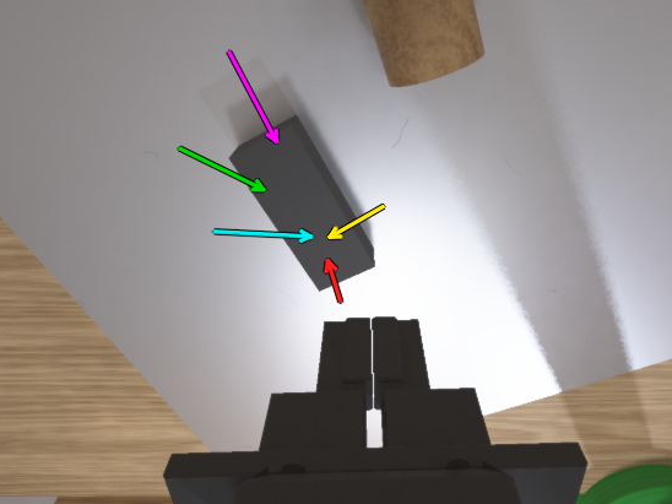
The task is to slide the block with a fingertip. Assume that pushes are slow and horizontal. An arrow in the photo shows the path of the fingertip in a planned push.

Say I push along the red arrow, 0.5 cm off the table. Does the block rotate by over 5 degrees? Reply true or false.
false
